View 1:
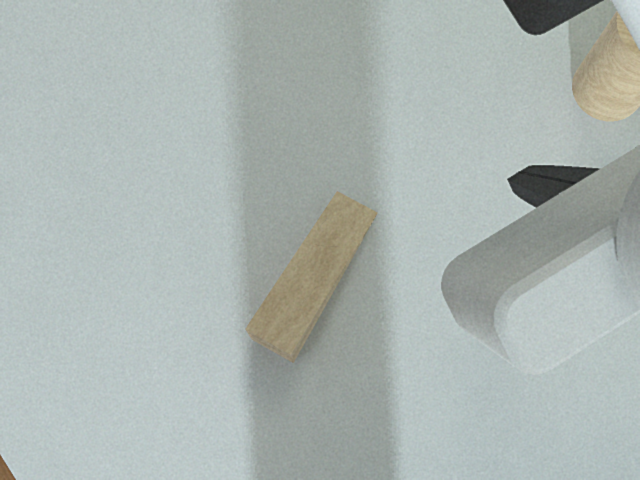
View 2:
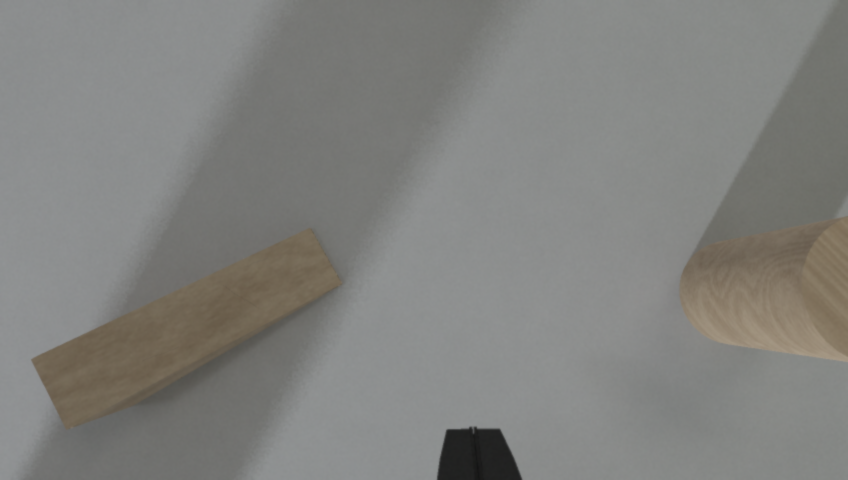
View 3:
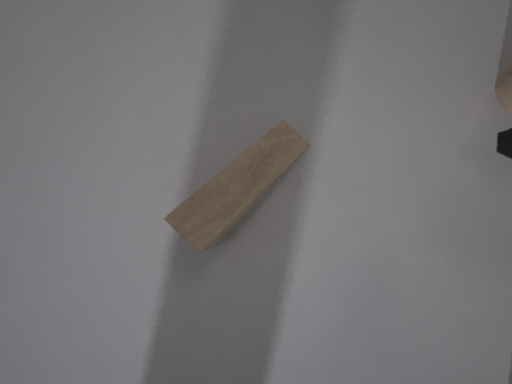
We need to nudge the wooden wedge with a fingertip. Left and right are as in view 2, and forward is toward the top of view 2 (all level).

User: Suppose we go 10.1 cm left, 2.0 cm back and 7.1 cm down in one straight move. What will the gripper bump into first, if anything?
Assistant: Nothing
